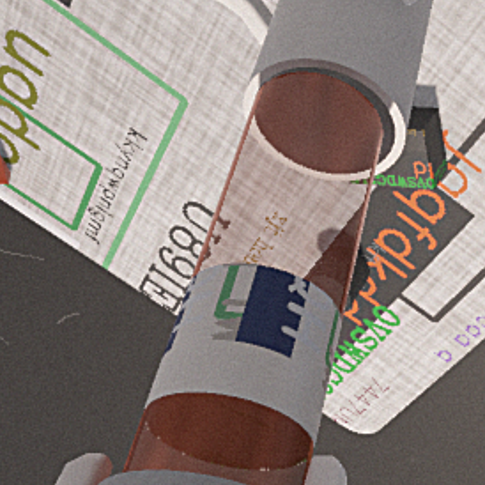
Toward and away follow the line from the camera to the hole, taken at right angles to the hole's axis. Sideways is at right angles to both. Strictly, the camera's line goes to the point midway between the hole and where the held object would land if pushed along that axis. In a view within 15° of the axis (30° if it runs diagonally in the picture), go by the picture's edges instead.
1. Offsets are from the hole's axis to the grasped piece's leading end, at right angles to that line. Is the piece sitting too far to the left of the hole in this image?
Yes
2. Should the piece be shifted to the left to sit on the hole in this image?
No
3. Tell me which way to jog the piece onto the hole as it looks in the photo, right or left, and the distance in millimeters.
Right, 1 millimeter
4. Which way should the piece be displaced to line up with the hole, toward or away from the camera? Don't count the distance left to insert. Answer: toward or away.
away
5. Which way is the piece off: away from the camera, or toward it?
toward
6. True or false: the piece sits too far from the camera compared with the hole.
False
